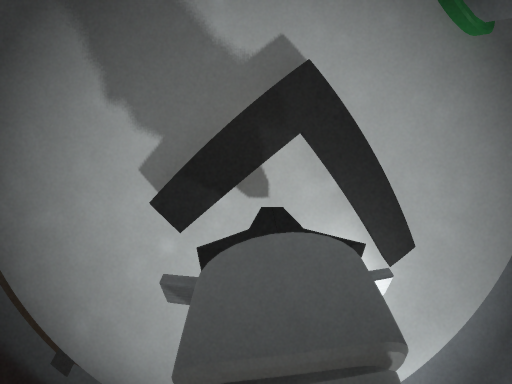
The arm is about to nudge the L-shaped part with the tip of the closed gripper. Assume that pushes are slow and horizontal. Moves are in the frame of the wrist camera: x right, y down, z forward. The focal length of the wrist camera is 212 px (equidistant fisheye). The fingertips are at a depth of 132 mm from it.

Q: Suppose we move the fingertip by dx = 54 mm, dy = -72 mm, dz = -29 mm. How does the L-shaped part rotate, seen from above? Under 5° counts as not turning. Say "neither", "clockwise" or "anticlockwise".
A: clockwise
